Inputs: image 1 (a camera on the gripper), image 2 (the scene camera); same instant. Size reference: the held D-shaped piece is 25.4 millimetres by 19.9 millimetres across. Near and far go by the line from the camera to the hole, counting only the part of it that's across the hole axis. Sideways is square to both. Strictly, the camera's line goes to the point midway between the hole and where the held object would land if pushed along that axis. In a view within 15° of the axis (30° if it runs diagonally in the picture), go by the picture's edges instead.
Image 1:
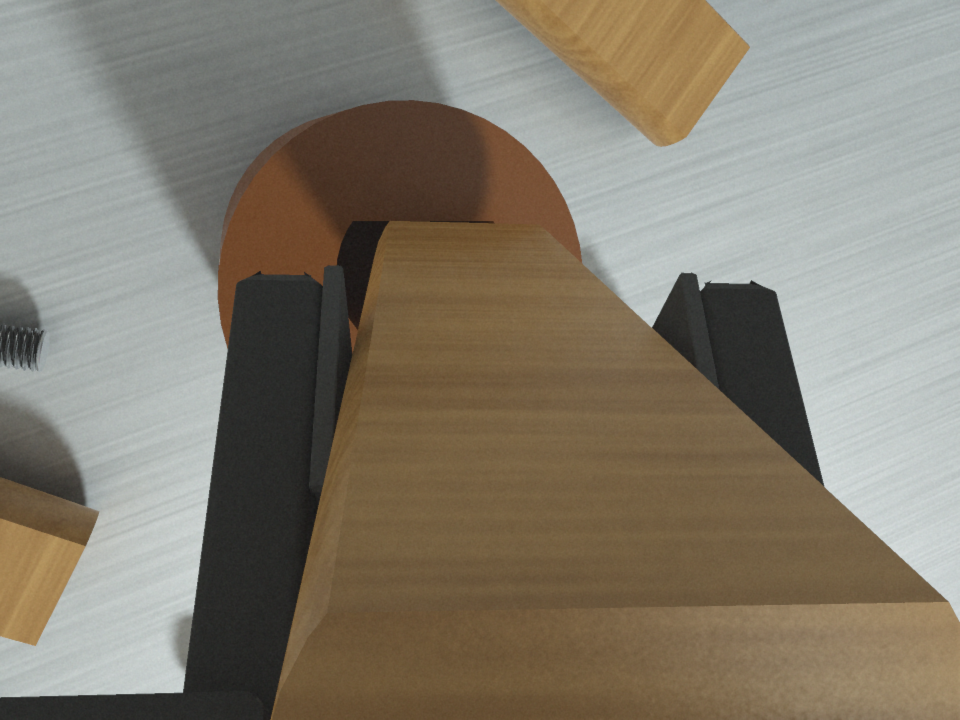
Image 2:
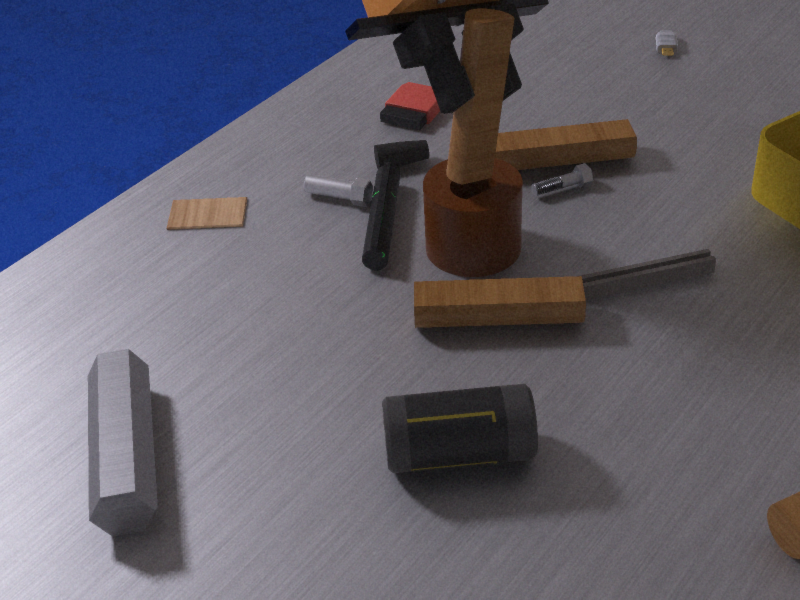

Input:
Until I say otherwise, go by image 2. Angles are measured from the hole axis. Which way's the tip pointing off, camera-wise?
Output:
Toward the camera.

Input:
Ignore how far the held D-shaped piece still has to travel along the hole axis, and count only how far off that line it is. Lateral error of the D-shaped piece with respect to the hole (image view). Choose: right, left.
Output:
Left

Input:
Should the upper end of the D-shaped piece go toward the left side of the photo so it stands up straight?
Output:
Yes

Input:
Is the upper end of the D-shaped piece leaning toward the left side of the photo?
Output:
No

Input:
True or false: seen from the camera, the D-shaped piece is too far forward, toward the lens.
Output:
True

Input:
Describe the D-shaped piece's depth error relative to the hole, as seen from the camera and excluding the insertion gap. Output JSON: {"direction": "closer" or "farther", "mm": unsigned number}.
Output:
{"direction": "closer", "mm": 3.0}
